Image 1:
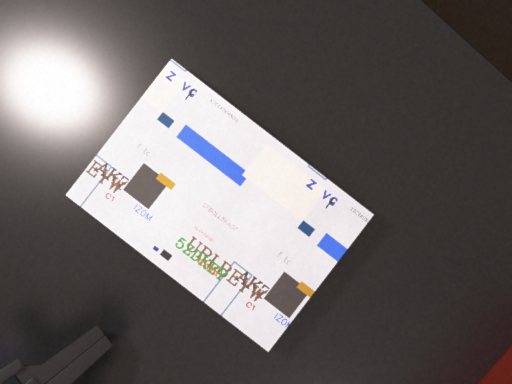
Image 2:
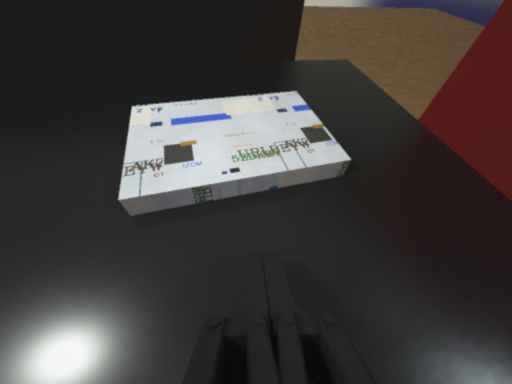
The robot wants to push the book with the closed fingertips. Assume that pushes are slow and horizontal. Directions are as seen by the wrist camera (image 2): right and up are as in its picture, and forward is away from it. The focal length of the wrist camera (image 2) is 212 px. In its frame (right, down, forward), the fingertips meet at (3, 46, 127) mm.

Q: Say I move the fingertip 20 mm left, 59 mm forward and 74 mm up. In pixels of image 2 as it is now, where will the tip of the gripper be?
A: (236, 159)

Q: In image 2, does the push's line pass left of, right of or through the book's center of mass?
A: Through it

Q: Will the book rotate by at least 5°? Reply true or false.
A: false

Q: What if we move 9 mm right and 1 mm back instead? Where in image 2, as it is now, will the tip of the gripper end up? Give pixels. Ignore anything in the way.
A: (275, 268)

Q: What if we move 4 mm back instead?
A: (260, 270)

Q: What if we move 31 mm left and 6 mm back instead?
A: (206, 271)

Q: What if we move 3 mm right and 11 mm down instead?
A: (265, 285)
